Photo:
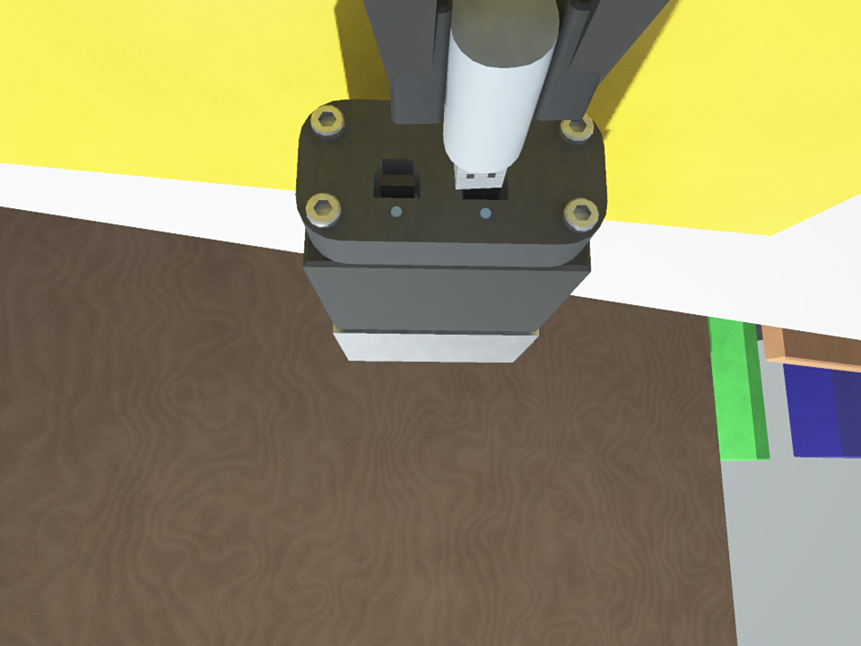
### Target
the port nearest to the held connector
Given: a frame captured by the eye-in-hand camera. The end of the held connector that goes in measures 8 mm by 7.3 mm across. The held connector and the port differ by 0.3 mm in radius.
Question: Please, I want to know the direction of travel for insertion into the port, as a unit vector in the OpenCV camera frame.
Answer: [-0.03, 0.22, 0.97]
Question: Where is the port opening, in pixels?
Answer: (485, 180)
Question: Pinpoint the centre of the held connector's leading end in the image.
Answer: (477, 169)
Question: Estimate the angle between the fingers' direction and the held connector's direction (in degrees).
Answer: 5
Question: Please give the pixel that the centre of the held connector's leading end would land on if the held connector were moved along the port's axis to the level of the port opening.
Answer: (473, 187)
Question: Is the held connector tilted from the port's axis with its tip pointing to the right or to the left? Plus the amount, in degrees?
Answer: 1 degree right
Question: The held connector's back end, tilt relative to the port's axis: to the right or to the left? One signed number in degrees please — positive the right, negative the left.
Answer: -1
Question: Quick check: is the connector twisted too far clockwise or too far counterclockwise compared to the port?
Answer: counterclockwise
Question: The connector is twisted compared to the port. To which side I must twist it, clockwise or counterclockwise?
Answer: Clockwise
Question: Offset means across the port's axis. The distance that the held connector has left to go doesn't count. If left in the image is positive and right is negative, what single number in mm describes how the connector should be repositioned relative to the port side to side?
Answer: -1.8 mm
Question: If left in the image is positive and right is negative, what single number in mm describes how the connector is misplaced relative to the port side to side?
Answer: +1.8 mm
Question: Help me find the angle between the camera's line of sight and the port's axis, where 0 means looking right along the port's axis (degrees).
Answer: 26
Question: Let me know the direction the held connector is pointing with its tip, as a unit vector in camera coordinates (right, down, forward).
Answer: [0.00, 0.17, 0.99]
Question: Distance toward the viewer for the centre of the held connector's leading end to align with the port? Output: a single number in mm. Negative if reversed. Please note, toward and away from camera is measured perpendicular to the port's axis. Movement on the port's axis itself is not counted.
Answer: -1.9
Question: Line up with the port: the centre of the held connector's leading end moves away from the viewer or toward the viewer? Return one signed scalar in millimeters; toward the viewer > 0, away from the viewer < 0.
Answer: -1.9
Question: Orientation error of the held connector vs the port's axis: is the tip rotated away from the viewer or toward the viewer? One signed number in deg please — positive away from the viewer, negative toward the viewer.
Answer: +3
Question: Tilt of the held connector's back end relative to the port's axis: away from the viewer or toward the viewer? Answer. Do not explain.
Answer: toward
